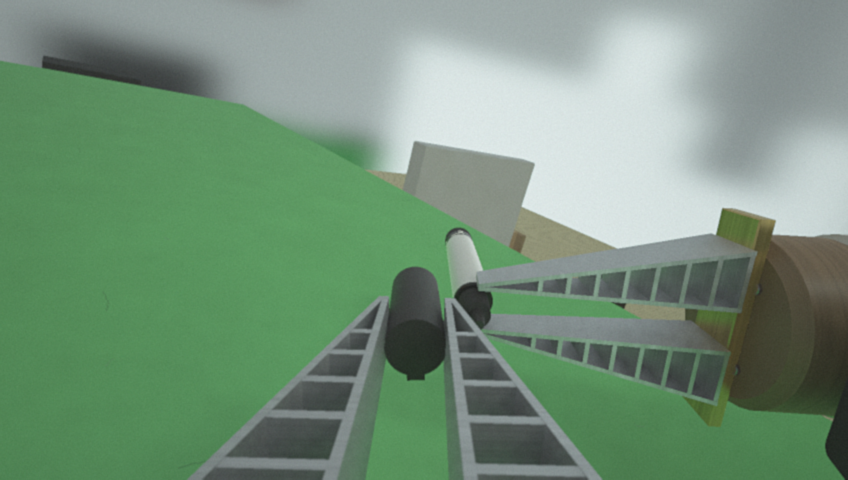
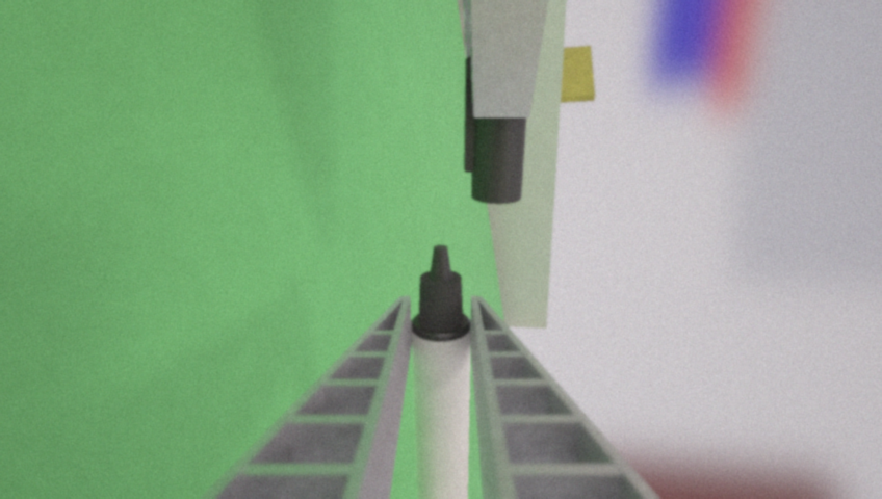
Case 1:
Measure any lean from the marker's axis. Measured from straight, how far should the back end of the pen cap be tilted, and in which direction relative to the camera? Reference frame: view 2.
2.1°, away from the camera
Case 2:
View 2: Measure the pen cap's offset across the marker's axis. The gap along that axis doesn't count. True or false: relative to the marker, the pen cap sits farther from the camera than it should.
True
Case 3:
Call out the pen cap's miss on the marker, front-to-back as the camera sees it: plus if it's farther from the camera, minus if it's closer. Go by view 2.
+24.7 mm
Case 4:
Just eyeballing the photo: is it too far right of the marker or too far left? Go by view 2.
It's too far right.
